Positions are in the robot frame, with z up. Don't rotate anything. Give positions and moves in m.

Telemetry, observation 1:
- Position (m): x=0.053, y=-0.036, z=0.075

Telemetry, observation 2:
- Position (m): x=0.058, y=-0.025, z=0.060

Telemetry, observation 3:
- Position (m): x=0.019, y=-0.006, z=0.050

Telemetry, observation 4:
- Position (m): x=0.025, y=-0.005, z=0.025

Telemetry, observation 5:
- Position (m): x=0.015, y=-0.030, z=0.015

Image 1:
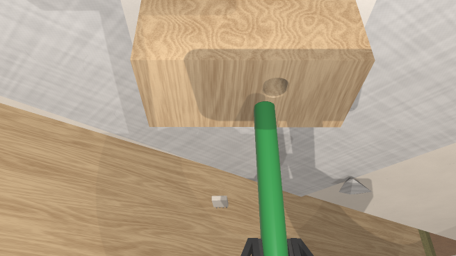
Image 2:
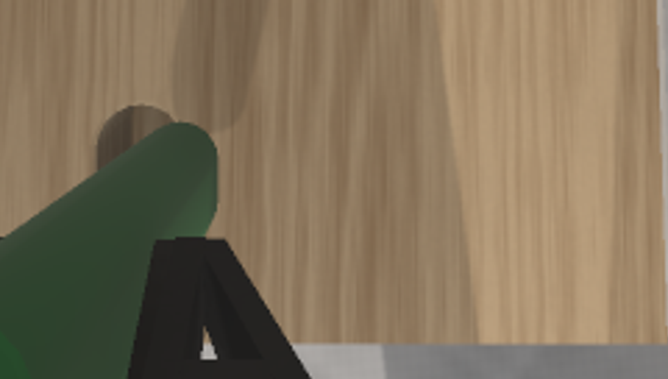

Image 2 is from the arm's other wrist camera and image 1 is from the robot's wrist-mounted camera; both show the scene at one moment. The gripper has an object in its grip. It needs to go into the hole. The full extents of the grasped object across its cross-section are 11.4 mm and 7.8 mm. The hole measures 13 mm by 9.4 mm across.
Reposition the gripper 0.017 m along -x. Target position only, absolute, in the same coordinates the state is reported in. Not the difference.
x=-0.002, y=-0.030, z=0.015
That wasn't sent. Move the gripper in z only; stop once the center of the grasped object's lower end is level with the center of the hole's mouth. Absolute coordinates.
x=0.015, y=-0.030, z=0.006
